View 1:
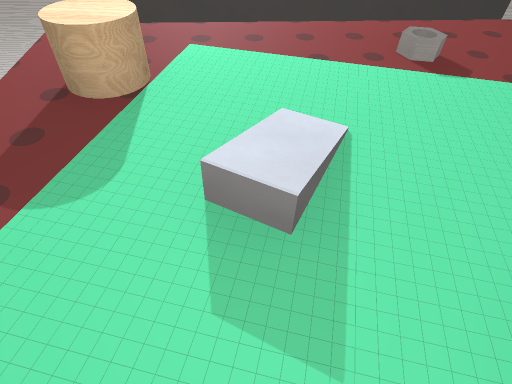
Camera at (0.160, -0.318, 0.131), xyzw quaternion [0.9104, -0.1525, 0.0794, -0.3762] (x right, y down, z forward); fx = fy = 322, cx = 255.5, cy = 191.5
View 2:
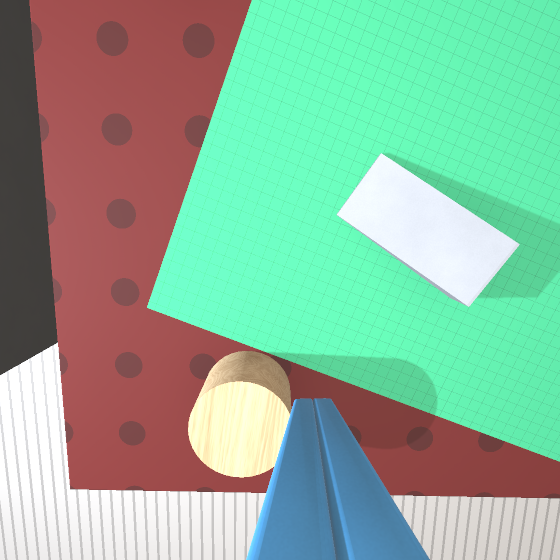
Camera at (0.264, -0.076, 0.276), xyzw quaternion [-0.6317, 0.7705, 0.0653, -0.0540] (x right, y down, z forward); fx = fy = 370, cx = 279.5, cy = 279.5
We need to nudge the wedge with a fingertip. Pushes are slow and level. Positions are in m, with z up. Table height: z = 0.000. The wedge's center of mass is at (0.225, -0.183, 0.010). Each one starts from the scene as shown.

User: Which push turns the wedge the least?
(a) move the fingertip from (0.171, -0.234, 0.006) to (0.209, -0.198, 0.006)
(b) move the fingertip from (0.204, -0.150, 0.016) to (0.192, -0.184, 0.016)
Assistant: (a)

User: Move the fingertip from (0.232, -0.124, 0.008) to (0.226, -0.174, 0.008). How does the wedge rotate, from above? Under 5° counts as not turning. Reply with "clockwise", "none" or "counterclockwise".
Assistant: clockwise
